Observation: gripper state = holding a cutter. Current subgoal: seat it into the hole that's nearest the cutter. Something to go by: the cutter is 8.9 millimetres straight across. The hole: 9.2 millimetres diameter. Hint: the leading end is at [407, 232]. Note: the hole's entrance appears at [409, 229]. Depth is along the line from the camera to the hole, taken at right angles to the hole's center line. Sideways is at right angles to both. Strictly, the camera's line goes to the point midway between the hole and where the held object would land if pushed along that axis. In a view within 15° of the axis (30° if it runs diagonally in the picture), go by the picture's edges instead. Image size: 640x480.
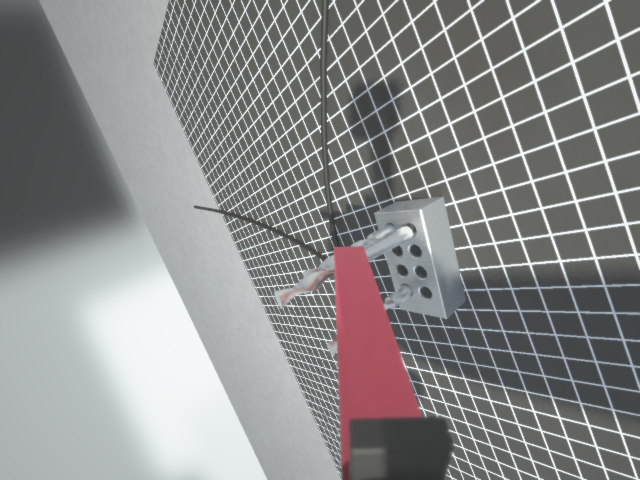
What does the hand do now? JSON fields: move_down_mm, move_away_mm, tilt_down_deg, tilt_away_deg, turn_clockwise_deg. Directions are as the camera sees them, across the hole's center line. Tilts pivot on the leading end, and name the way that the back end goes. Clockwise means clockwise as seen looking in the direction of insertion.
{"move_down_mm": -0.9, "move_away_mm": -0.2, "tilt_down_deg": 2, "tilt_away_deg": 1, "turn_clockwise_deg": 0}
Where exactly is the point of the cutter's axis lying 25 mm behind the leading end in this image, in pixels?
[382, 245]
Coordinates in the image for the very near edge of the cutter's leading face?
[411, 230]
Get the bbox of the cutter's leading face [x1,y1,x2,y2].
[403, 227, 412, 237]
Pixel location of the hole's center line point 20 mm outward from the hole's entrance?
[390, 241]
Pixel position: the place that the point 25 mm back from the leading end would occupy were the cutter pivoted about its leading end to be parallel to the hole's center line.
[383, 247]
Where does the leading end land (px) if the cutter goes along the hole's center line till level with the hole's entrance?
[409, 231]
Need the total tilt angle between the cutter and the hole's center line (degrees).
3
